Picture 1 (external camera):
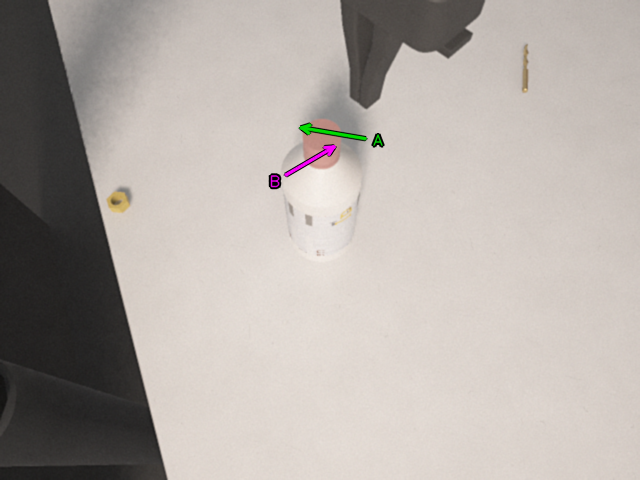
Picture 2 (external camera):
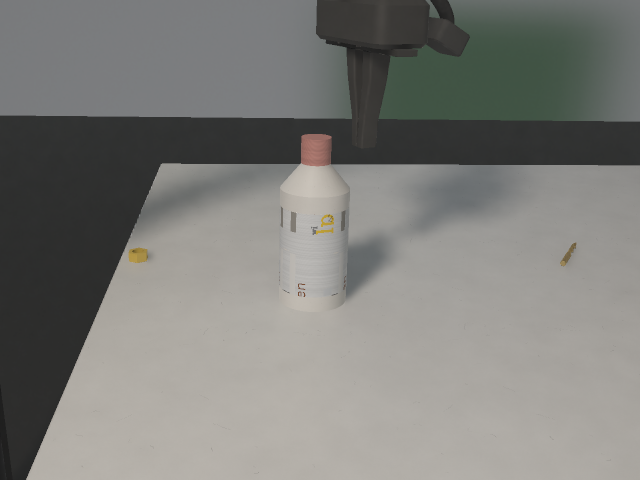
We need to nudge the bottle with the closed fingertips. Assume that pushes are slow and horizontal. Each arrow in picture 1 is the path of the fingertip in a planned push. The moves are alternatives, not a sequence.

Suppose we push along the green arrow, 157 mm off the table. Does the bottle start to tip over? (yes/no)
yes

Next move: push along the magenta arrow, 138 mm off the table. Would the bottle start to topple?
Yes.
